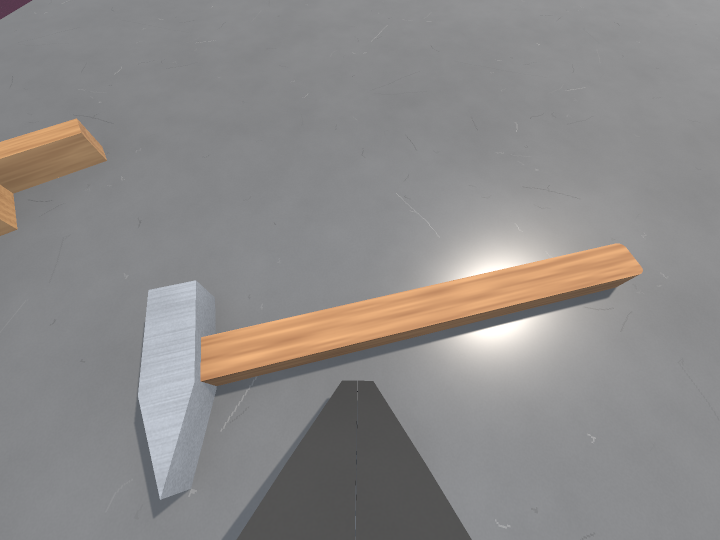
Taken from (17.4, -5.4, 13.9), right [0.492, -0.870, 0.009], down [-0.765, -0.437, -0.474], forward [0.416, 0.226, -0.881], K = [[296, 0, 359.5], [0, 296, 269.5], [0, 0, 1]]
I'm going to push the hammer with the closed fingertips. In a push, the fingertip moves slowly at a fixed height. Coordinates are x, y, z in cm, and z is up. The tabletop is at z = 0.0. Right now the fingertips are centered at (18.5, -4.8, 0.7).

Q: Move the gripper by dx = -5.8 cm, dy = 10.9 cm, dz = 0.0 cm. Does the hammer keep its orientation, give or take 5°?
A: No.

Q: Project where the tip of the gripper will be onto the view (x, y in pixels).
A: (61, 386)

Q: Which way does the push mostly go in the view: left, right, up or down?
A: left

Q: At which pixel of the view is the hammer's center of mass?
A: (222, 352)

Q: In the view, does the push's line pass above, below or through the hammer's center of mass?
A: Below it
